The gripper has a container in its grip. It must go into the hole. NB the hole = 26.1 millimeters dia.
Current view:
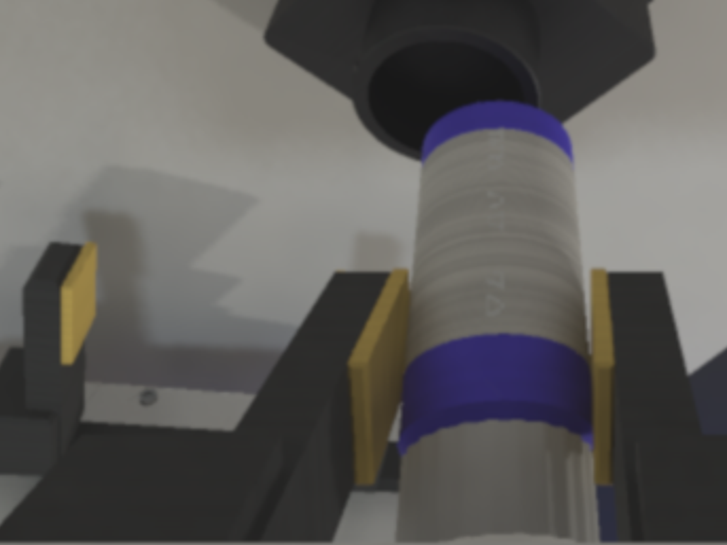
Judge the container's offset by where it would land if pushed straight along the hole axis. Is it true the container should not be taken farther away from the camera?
Yes

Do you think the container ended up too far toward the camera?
No

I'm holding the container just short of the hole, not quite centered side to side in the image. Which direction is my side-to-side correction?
Leftward.

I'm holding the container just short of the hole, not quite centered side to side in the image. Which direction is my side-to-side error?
Rightward.

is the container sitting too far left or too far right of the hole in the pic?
too far right

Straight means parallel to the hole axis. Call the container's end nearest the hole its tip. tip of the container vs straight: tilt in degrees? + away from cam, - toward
-4°

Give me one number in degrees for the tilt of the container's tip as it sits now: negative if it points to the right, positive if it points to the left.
+3°

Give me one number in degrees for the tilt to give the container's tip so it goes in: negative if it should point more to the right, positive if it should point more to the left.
-3°
